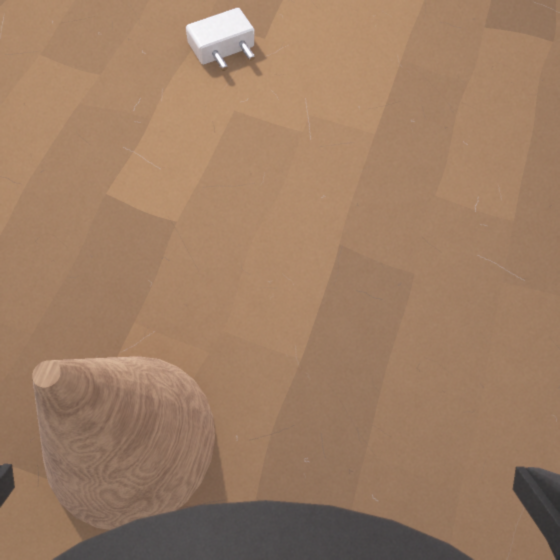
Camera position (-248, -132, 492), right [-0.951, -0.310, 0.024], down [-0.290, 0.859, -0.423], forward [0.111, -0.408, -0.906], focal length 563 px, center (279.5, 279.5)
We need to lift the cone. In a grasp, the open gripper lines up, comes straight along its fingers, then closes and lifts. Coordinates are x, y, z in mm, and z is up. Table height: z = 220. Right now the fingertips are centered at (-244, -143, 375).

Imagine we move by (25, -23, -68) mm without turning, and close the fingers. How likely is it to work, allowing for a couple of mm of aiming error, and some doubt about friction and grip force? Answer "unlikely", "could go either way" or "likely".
unlikely
